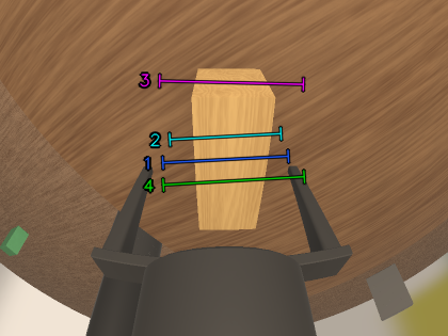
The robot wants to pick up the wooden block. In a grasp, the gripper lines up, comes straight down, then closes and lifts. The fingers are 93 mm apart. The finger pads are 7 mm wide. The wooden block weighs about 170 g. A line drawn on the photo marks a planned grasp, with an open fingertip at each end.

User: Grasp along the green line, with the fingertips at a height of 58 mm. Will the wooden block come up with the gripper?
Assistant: No.
